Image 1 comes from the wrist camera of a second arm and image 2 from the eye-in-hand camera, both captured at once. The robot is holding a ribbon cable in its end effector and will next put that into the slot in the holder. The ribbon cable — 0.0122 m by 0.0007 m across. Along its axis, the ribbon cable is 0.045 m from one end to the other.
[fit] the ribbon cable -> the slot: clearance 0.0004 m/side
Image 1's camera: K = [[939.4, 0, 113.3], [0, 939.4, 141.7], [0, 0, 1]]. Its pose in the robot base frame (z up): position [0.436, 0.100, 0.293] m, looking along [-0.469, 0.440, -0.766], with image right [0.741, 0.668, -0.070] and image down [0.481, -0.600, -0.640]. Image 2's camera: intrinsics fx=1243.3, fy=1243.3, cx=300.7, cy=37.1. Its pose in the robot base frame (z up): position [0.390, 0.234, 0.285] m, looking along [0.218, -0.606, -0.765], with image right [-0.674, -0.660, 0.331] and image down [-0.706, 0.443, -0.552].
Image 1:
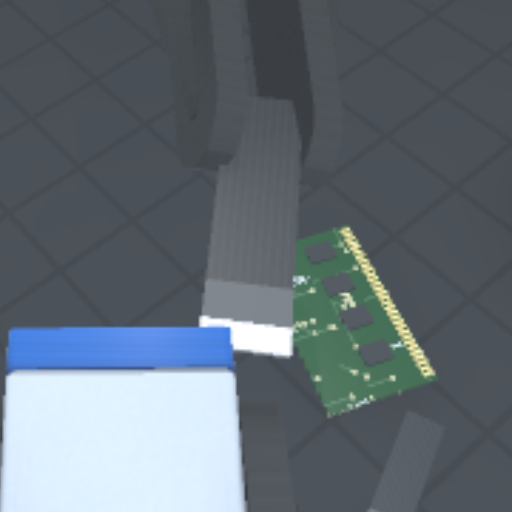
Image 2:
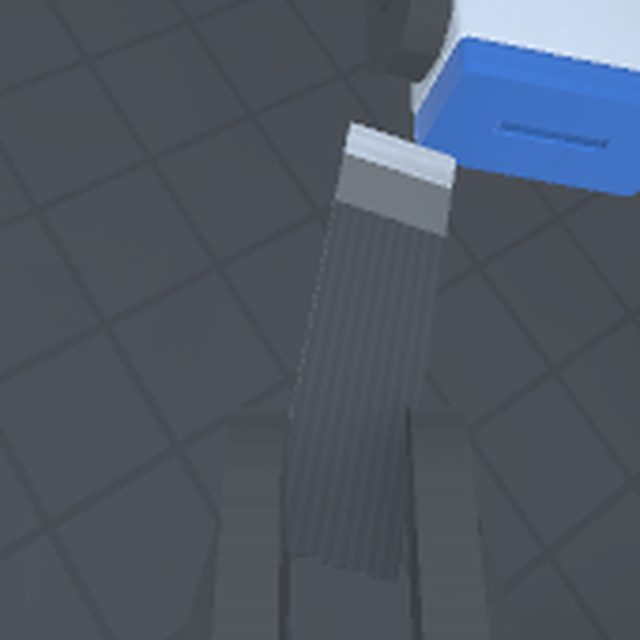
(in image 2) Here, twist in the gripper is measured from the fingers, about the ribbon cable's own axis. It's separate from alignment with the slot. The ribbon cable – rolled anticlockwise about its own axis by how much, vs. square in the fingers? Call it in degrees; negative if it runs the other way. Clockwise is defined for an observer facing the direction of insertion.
-19
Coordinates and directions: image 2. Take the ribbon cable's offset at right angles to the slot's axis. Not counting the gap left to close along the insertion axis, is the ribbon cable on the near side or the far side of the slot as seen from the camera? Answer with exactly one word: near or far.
near
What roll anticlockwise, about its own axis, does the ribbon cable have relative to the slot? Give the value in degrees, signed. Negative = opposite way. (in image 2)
-2
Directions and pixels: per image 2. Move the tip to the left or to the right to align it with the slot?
Right
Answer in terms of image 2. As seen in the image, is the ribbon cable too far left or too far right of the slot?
Too far left
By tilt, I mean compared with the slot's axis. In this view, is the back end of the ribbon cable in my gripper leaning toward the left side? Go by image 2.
Yes
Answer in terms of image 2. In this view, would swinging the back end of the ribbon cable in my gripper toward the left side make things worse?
Yes
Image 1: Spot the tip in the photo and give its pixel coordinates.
(244, 350)
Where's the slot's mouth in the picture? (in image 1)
(120, 351)
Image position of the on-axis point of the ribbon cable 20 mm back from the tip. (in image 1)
(254, 226)
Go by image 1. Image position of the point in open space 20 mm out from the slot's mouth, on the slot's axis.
(118, 216)
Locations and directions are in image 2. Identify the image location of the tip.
(403, 142)
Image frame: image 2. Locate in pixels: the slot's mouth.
(553, 137)
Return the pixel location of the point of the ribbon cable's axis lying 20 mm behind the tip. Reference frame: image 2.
(375, 305)
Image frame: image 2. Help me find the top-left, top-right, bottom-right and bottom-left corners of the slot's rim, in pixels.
(502, 123), (610, 144), (604, 151), (496, 131)
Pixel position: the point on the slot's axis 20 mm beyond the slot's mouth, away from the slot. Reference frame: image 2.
(579, 298)
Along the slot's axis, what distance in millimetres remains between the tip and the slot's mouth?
1.5 mm
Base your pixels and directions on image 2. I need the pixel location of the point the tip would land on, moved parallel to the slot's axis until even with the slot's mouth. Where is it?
(402, 131)
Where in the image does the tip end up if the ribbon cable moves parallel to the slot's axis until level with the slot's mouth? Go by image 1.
(245, 361)
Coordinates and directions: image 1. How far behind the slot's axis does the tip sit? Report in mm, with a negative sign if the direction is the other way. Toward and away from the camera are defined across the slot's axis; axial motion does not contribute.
4.8
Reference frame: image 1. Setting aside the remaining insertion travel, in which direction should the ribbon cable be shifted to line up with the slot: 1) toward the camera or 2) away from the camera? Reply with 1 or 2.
1
